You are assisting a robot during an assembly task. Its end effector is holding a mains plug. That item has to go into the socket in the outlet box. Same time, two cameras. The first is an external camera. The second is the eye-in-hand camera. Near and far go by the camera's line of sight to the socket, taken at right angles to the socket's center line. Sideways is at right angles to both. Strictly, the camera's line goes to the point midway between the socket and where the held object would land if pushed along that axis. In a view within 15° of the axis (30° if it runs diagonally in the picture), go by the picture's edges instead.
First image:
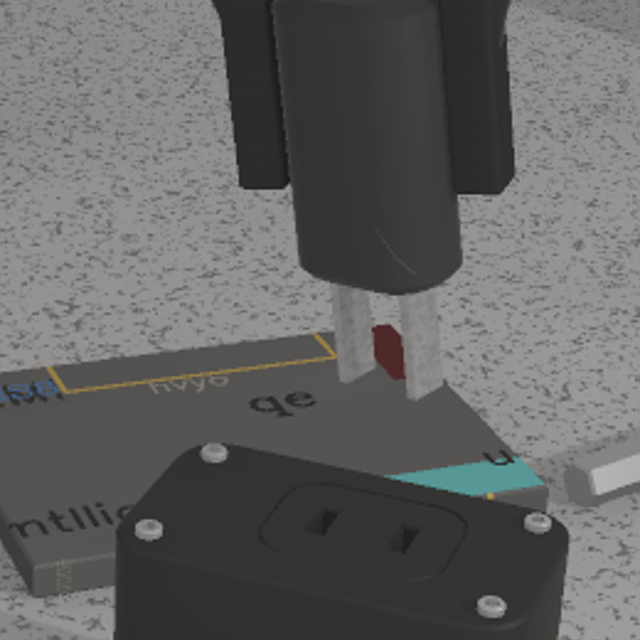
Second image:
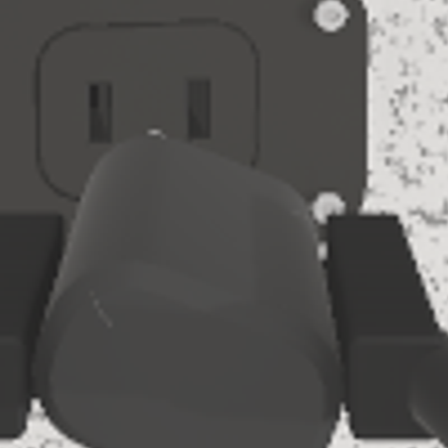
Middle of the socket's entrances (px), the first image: x=363, y=529
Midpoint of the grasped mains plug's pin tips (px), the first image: x=391, y=385
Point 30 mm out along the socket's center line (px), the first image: x=377, y=348
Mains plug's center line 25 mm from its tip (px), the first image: x=376, y=220
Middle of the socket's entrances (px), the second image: x=148, y=111
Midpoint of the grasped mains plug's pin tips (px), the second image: x=199, y=176
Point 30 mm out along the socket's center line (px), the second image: x=179, y=179
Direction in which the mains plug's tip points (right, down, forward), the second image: [0.00, -0.17, 0.99]
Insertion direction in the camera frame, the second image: [-0.16, -0.18, 0.97]
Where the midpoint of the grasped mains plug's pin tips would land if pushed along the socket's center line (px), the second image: x=171, y=119
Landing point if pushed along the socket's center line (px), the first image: x=379, y=537
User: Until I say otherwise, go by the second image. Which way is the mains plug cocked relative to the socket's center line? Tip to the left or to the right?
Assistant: Right
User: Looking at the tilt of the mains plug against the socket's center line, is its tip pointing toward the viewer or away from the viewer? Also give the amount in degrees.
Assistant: 4° away
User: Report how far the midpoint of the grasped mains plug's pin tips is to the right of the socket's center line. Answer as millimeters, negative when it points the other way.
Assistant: 2.1
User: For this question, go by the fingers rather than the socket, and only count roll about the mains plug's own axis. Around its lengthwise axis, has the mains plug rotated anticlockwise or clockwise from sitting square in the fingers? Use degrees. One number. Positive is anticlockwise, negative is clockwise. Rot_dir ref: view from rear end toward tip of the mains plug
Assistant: -22
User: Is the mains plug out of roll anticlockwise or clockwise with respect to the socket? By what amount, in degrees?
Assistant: 22° clockwise
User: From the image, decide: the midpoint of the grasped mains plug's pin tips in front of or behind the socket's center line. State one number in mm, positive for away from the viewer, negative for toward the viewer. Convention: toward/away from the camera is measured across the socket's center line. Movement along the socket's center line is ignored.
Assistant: 2.3
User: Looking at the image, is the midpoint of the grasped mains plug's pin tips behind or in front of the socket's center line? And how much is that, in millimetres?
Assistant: 2.3 mm behind
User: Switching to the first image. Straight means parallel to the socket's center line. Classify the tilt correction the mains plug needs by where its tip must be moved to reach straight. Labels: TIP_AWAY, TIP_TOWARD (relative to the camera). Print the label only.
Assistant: TIP_AWAY
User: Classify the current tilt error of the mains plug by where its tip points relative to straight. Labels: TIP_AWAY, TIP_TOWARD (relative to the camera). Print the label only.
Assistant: TIP_TOWARD
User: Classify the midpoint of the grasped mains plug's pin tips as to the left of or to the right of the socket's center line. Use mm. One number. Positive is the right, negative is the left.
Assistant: 2.5
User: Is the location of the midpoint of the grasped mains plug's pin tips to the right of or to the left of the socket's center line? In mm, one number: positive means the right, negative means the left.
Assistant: 2.5
